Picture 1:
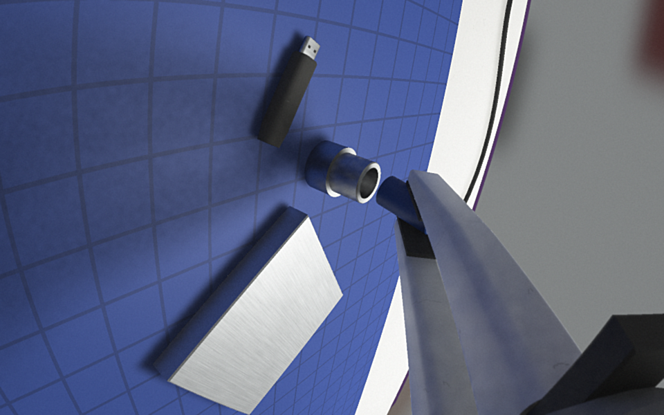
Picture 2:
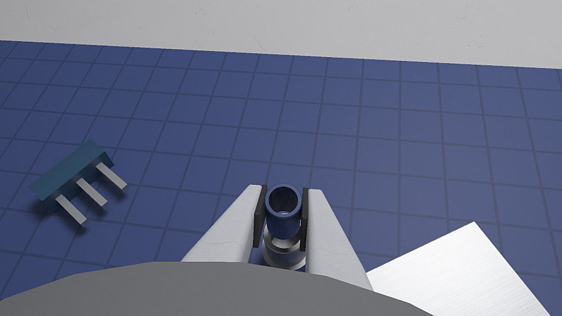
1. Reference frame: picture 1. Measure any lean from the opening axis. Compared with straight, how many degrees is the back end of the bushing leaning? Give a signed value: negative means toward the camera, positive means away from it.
-5°
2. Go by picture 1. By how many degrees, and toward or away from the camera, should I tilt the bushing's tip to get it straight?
5 degrees, toward the camera.
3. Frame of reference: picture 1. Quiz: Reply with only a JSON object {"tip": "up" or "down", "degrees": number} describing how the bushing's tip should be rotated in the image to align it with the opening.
{"tip": "down", "degrees": 8}
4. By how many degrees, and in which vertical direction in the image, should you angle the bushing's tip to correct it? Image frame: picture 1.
8° down
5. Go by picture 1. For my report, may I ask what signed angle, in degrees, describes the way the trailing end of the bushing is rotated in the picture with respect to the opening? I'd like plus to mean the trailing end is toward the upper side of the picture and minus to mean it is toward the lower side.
-8°
